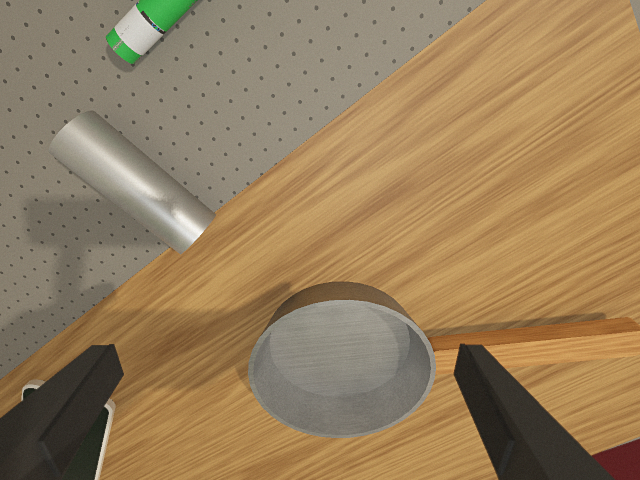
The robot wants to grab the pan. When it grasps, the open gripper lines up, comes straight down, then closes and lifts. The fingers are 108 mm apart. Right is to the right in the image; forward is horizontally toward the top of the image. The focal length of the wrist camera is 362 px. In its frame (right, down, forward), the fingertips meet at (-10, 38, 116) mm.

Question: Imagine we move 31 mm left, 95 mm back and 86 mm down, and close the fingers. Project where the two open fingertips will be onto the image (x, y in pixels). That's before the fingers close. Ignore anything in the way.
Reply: (173, 371) and (338, 371)

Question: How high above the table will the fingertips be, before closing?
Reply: 39 mm

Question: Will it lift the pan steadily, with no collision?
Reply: No

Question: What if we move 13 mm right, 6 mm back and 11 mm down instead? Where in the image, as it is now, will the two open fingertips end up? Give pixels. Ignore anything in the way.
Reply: (176, 348) and (479, 348)
